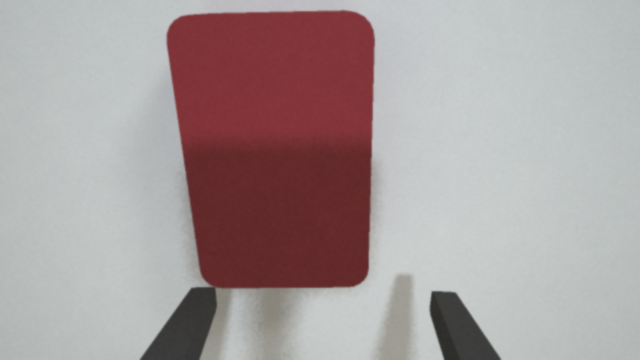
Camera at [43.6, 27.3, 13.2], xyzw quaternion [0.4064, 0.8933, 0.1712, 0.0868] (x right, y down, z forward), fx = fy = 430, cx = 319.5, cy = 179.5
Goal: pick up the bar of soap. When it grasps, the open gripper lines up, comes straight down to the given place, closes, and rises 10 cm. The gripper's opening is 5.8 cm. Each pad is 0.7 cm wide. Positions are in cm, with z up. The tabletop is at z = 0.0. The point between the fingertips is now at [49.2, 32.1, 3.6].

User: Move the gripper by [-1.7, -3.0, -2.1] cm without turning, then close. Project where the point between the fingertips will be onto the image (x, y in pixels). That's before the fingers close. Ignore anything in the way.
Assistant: [282, 158]

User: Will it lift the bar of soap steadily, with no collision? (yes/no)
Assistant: yes
